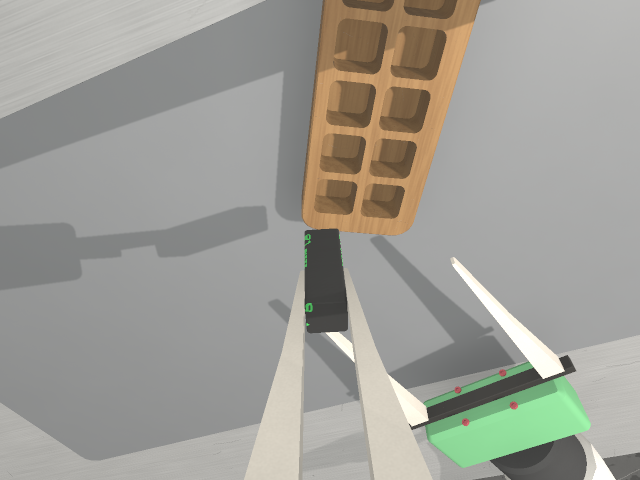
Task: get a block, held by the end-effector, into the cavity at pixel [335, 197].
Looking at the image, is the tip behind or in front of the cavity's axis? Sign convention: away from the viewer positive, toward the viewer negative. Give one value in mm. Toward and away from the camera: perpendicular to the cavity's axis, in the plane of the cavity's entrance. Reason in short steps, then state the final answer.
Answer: Tip at [322, 242], cavity at [335, 197]
Gap along the axis ≈ 25.7 mm
Pushed straight in, it lands at [321, 212]
Its miss has a component of 14.5 px away from the viewer
Scale that way ≈ 1.58 px/mm
Offset = 14.5 / 1.58 = 9.2 mm
=> 9.2
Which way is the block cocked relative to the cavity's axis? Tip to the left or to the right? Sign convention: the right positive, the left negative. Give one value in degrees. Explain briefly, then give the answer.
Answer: Tip at [322, 242]
50 mm back along its center line: [326, 316]
If it were straight, that would be at [325, 320]
The difference has a component of 1.5 px to the right
At about 2.5 px/mm, that's 1.5 / 2.5 = 0.6 mm
Its rear end leans asin(0.6 / 50) = 1° that way, so its tip points to the left
=> -1
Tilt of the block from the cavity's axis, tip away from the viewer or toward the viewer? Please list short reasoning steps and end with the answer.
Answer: If it were straight, the block would be seen about 39° from end-on
It's seen about 36° from end-on
Its rear end leans 39 - 36 = 3° toward the viewer, so its tip points away from the viewer
=> away
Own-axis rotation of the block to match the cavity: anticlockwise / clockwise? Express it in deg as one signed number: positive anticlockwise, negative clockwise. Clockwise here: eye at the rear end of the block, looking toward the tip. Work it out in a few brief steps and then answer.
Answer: Across its tip, its midline runs from [306, 243] to [338, 241]
Matched to the cavity, that would run from [306, 241] to [338, 244]
So it's rolled about 10° anticlockwise
=> -10
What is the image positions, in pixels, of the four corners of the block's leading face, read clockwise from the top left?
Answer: [304, 230], [338, 228], [339, 254], [307, 256]
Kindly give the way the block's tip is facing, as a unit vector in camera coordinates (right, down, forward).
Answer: [-0.03, -0.58, 0.81]
